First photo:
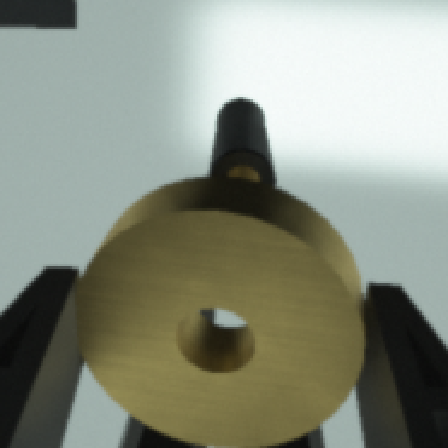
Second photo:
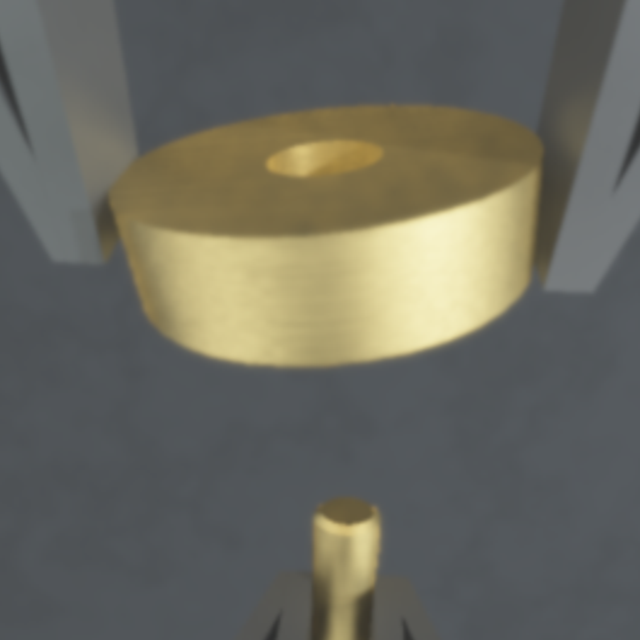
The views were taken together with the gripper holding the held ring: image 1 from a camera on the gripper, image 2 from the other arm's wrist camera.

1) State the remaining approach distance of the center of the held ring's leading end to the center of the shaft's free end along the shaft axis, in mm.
28.1 mm

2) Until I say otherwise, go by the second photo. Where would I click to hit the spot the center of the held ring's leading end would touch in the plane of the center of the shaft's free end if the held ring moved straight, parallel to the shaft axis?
(329, 510)

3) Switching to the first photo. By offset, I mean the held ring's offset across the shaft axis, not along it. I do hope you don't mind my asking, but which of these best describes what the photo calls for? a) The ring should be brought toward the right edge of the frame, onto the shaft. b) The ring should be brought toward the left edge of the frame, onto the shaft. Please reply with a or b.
a

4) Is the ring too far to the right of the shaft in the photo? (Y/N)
N

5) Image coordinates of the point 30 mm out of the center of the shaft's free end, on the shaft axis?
(244, 303)

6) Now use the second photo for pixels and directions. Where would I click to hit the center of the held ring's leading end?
(337, 269)

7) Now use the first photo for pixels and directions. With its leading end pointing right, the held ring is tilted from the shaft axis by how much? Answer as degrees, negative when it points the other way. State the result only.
+8

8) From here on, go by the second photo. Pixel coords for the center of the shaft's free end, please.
(347, 510)

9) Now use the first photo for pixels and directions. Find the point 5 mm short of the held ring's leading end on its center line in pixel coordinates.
(222, 318)

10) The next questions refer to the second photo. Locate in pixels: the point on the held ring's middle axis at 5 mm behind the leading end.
(331, 216)

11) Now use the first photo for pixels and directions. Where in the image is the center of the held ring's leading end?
(228, 297)

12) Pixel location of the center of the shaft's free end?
(242, 227)

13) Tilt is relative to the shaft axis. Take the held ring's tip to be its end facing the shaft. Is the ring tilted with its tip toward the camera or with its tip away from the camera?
It's tilted 9° with its tip toward the camera.

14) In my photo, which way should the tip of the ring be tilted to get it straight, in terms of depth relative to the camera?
Away from the camera

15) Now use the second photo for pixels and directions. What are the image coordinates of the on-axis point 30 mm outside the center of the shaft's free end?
(360, 249)

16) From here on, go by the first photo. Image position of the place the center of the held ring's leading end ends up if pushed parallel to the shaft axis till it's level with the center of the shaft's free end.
(230, 227)

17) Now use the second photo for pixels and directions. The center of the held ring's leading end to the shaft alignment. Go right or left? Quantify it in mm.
2.2 mm right

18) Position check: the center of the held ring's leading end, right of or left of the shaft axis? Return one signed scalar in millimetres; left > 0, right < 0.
+2.2

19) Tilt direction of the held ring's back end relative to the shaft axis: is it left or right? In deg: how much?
8° left

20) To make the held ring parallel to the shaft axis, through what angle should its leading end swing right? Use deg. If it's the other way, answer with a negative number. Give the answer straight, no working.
-8
